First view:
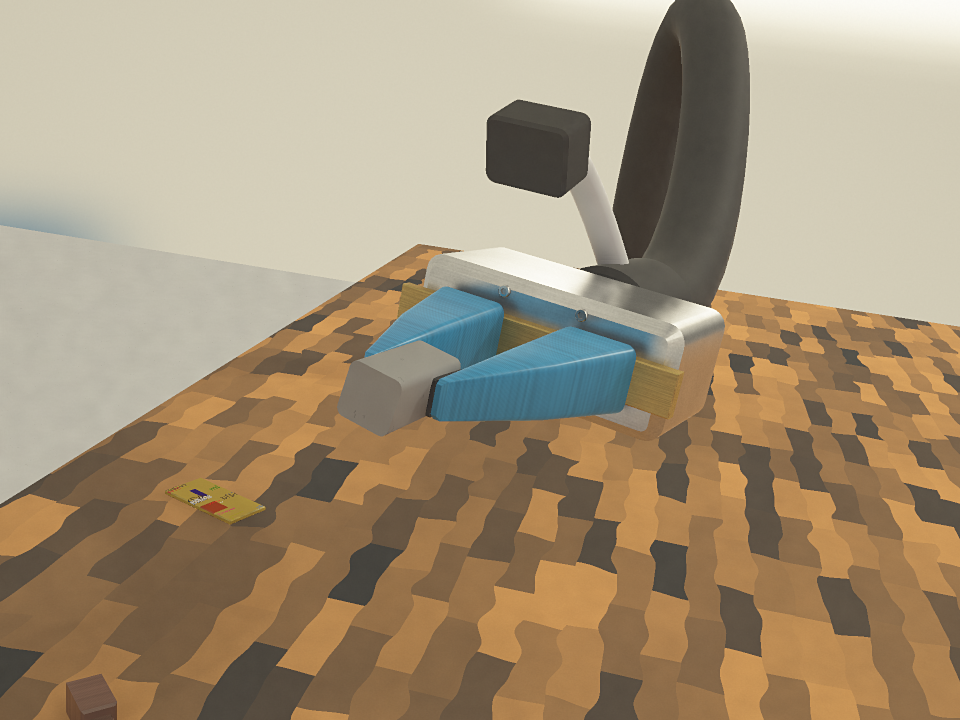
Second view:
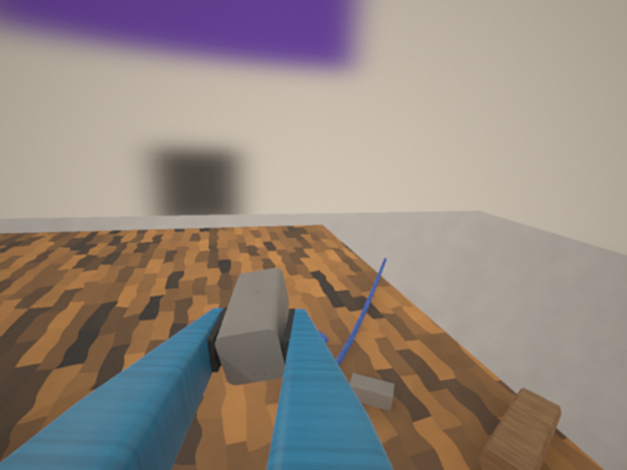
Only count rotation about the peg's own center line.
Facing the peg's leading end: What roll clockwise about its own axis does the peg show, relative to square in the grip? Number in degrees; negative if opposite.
8
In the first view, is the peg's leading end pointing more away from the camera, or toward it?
toward
